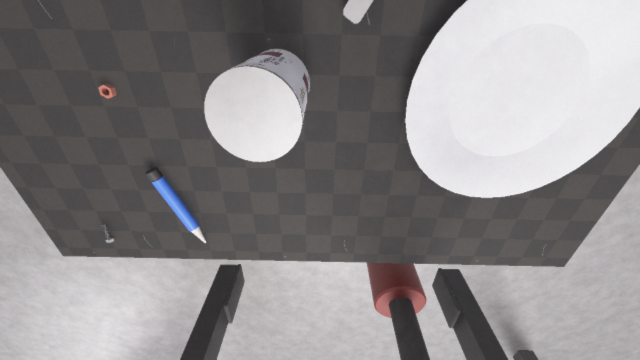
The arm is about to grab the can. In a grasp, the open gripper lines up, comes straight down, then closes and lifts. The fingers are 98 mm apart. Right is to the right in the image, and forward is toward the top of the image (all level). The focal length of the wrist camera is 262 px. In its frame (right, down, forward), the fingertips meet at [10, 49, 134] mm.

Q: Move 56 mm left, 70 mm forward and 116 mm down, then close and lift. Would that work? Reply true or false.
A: true

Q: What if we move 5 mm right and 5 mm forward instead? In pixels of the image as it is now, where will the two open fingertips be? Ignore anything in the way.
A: [252, 266] and [447, 270]

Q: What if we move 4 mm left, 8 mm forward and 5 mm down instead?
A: [235, 254] and [427, 257]
